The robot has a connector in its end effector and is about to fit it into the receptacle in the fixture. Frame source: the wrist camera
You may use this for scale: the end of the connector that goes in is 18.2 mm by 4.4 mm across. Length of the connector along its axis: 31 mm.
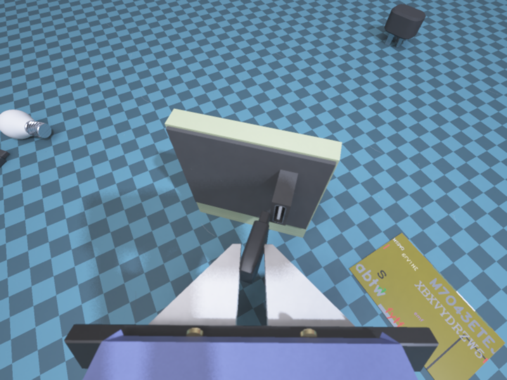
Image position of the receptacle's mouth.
(279, 214)
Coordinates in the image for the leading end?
(265, 219)
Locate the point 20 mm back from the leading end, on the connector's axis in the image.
(253, 255)
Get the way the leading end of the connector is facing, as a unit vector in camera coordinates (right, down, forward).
[0.31, -0.80, 0.52]
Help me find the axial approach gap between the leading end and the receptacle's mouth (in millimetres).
1.8
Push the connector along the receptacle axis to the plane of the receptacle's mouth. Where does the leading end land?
(266, 216)
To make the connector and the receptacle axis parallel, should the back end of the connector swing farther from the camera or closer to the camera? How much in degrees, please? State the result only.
2° farther
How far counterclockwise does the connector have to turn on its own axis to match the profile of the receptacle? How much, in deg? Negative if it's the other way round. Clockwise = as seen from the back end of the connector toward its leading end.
-1
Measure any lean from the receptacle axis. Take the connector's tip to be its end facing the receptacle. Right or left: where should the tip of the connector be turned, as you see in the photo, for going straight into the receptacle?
left
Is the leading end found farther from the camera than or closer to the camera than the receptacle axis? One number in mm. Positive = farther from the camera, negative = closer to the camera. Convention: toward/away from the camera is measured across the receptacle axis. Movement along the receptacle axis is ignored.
6.1
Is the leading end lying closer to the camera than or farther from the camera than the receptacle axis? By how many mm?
6.1 mm farther
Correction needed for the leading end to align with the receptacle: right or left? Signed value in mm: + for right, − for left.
6.1
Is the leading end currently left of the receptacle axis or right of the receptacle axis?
Left
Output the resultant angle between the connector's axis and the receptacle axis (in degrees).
4
